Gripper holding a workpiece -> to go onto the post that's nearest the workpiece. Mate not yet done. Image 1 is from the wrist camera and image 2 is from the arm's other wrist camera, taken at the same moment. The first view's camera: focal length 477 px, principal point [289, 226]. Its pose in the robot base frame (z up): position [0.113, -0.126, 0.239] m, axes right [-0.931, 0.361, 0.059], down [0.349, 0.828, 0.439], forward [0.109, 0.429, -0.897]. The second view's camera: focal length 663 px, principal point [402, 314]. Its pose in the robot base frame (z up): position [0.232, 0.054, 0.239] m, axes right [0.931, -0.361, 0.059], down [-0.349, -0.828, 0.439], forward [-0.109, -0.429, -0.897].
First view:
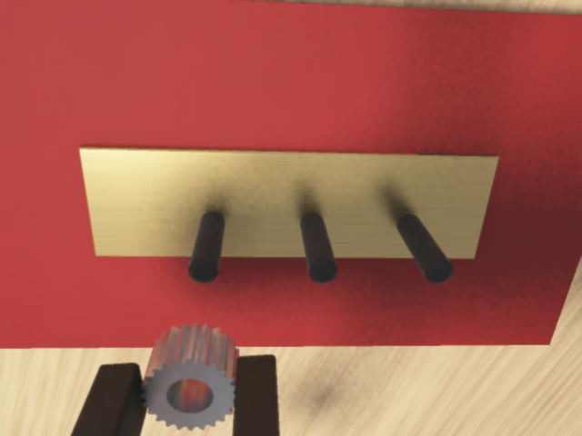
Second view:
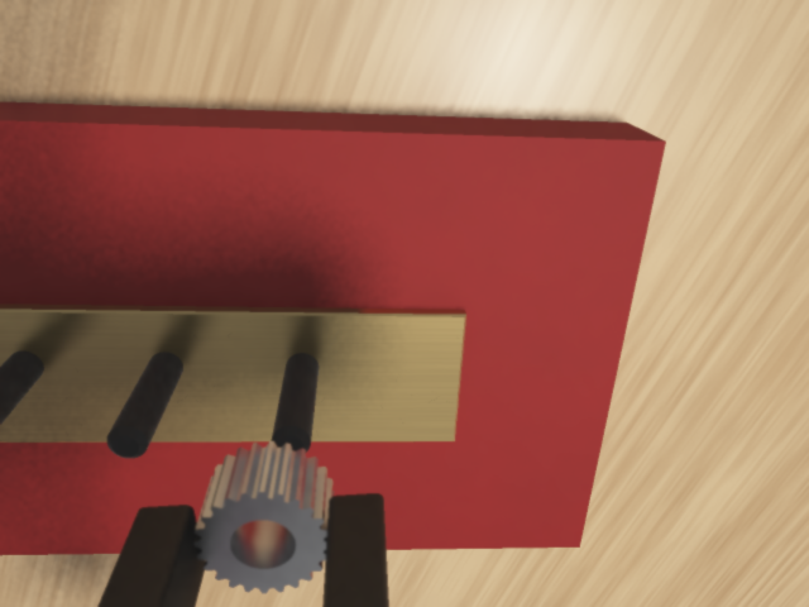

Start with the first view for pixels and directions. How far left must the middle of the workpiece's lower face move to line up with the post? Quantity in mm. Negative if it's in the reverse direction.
3.0

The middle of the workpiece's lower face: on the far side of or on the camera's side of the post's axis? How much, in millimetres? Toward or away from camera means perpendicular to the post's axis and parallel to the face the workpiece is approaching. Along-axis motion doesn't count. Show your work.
The first view: leading end at [196, 357], post at [202, 273]
The second view: leading end at [272, 491], post at [290, 446]
Let g be the gap along the axis, d the offset away from the first view's camera, and s the offset to the right in the first view
s ≈ 3.0 mm
In the first view it looks 27.1 mm out along the axis: 0.53 g + 0.85 d - 0.01 s = 27.1
In the second view it looks 10.7 mm out along the axis: 0.61 g - 0.79 d - 0.03 s = 10.7
Solving: g = 32.7 mm, d = 11.6 mm
=> far side, 11.6 mm

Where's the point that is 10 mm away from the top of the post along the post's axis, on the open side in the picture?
[199, 288]

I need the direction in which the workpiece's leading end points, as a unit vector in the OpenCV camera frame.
[-0.06, -0.44, 0.90]

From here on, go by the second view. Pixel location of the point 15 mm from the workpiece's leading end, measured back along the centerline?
[264, 539]

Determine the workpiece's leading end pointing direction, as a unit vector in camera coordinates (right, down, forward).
[-0.06, -0.44, 0.90]

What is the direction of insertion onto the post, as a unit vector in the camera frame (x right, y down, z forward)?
[-0.06, -0.44, 0.90]

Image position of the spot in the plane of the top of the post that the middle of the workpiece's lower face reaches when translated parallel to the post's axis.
[286, 411]

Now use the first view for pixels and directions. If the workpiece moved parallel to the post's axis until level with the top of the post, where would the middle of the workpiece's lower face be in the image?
[206, 299]

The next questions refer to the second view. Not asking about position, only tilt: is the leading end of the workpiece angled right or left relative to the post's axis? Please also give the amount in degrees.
0°

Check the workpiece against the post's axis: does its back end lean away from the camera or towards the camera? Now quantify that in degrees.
0°
